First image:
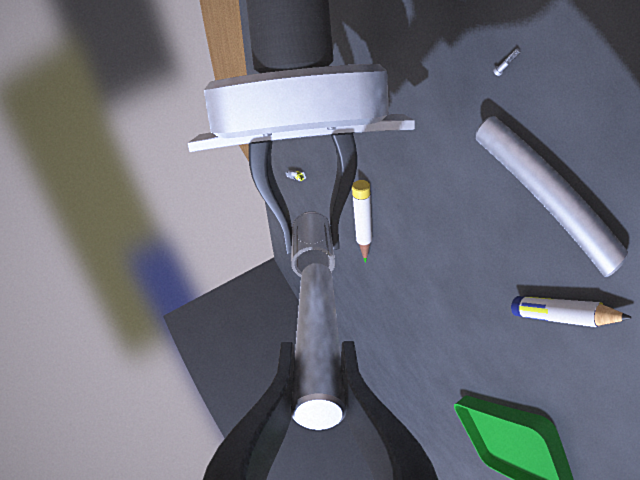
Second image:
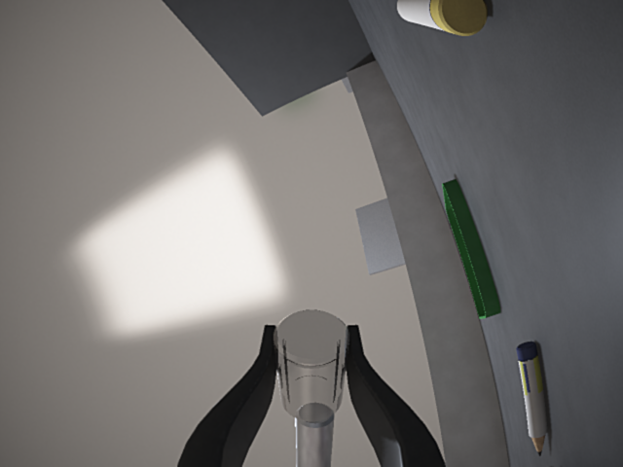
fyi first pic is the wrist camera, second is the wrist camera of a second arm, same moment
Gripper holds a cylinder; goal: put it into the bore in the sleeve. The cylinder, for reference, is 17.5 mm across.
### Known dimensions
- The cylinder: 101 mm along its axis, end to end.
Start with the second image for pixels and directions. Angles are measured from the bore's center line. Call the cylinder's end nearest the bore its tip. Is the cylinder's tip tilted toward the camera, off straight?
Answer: No.
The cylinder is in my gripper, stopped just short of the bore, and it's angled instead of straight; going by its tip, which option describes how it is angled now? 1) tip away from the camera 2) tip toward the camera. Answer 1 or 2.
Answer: 1
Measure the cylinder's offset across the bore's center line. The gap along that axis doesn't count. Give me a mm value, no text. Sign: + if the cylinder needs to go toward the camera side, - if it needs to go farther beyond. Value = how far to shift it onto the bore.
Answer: -1.3
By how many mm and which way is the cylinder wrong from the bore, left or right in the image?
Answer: 1.6 mm right
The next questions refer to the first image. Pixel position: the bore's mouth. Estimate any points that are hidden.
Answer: (313, 264)
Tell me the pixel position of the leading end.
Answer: (316, 276)
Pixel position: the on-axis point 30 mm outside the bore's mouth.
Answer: (315, 300)
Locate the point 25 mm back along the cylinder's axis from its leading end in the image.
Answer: (316, 298)
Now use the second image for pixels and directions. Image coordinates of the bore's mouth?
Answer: (311, 395)
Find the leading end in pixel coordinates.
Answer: (315, 412)
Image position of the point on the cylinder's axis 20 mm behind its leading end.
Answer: (314, 441)
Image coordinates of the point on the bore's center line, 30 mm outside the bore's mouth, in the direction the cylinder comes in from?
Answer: (311, 427)
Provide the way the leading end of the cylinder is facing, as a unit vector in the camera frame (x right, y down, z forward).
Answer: [0.01, -0.98, -0.20]
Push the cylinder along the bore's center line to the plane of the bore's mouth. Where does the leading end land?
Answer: (315, 398)
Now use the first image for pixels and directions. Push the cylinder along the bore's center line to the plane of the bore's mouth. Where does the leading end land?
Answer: (315, 262)
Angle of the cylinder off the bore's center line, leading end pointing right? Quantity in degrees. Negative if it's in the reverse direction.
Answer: 1
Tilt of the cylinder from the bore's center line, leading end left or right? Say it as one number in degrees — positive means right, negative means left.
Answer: 1
